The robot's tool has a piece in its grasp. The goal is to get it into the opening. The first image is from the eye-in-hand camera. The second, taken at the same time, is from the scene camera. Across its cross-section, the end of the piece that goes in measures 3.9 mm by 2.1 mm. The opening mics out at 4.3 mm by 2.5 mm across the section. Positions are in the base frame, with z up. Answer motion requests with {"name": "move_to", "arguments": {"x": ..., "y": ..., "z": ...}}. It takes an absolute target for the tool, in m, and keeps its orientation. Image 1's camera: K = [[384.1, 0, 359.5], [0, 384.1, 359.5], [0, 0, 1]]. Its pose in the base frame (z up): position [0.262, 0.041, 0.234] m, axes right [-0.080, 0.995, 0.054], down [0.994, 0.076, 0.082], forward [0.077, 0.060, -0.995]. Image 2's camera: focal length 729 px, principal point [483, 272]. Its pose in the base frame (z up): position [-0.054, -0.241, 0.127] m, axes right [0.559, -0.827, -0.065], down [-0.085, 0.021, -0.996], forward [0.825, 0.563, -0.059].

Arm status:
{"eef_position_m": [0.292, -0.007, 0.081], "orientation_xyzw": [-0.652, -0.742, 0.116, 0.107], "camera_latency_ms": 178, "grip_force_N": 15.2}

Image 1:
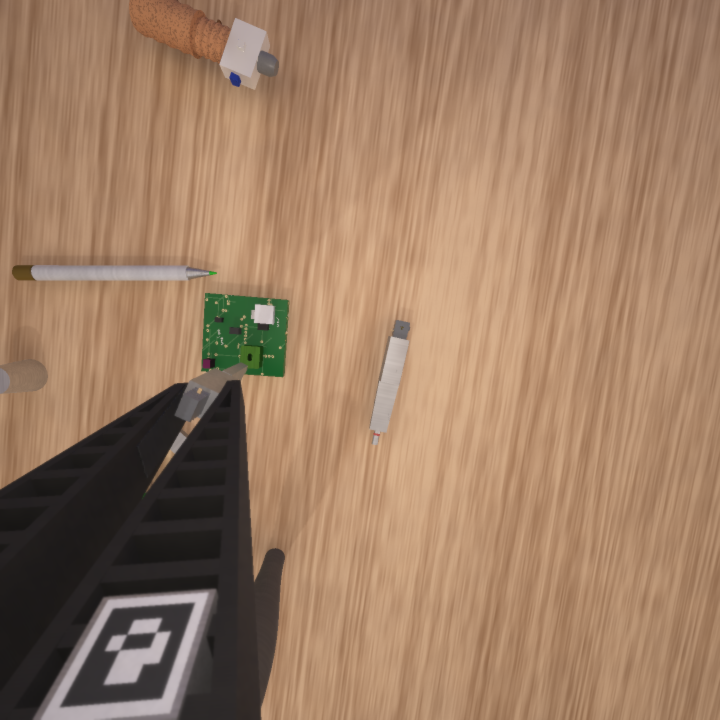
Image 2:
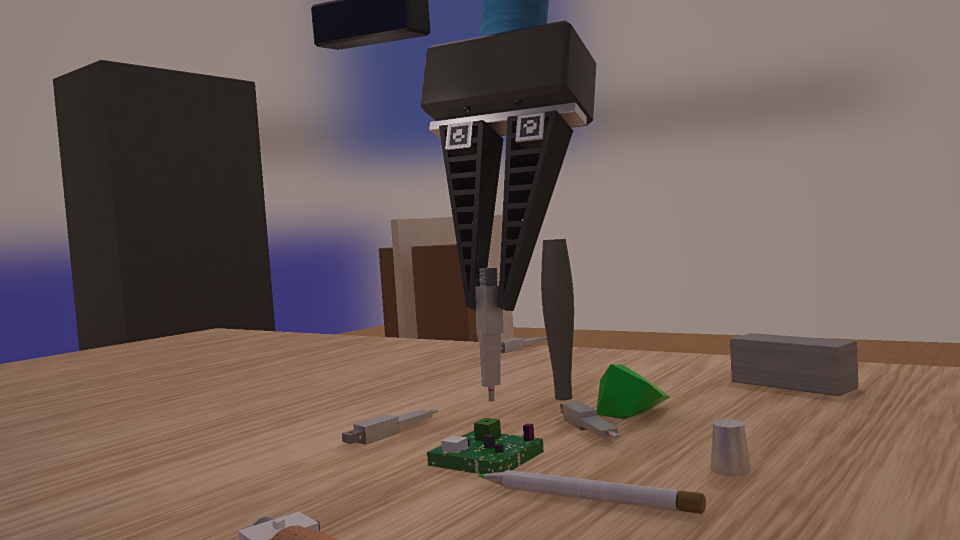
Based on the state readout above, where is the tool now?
[0.292, -0.007, 0.081]

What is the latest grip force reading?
15.2 N
